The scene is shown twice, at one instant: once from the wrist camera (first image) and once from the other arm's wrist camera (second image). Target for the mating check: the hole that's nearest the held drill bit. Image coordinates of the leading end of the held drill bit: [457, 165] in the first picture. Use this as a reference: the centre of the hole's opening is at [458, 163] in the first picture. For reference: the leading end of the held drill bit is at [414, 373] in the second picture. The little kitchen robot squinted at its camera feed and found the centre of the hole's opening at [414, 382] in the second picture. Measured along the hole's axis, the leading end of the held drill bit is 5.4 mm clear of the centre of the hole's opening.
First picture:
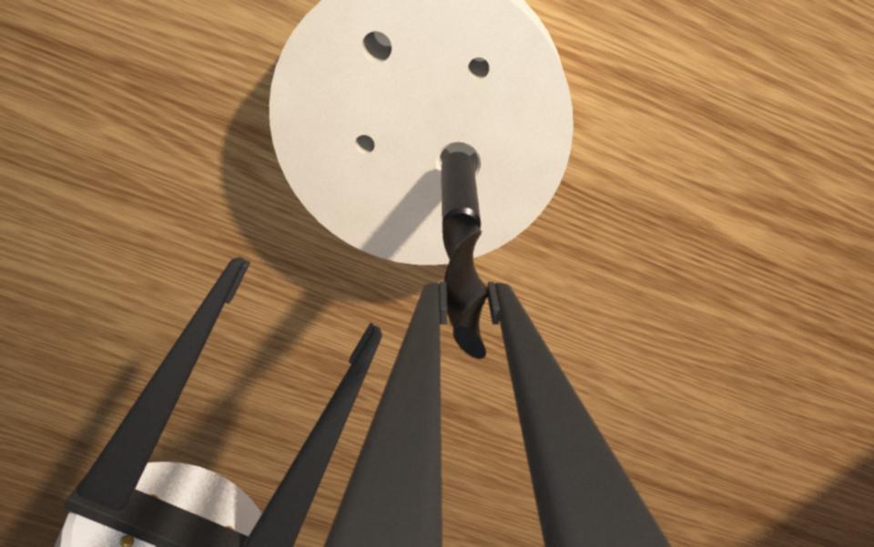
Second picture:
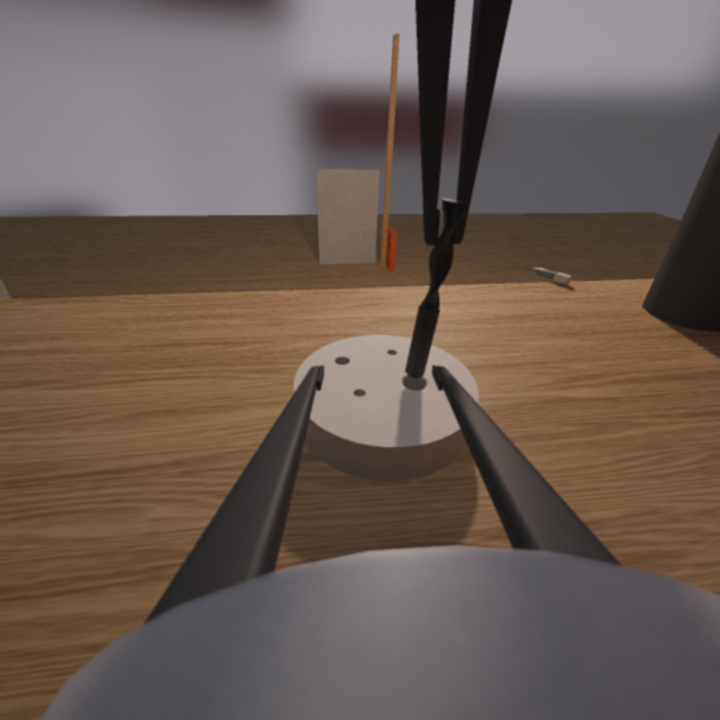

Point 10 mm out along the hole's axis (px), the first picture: [456, 174]
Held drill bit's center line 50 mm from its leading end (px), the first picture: [462, 238]
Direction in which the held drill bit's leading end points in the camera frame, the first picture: [0.00, -0.56, 0.83]
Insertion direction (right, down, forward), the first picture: [0.09, -0.54, 0.84]
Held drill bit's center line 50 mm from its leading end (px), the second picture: [432, 294]
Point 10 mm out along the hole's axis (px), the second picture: [416, 368]
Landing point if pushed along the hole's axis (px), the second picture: [413, 380]
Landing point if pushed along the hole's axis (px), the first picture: [458, 159]
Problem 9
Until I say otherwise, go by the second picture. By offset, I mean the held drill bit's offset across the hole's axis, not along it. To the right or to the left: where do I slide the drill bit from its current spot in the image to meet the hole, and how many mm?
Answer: To the right, 0.9 mm
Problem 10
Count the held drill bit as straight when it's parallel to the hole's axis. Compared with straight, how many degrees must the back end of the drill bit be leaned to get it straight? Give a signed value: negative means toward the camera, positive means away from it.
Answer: -2°
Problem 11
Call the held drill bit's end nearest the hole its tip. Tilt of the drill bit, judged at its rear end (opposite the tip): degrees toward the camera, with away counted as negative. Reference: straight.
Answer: -2°
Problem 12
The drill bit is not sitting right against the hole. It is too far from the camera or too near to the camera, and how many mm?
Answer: Too far from the camera, by 1.0 mm.
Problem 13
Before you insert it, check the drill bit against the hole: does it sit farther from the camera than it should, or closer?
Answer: Farther
